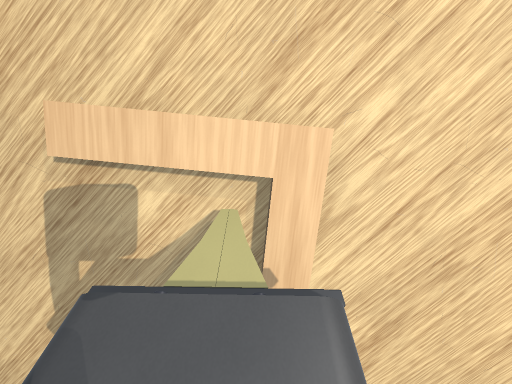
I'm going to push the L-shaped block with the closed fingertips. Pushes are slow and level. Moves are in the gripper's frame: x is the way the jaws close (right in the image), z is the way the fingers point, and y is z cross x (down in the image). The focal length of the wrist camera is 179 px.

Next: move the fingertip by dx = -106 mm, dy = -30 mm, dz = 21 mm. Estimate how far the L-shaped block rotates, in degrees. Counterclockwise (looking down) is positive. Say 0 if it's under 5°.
0

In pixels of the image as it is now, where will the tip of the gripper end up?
(42, 148)

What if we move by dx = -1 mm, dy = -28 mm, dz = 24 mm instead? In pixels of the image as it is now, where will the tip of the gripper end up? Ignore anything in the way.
(228, 149)
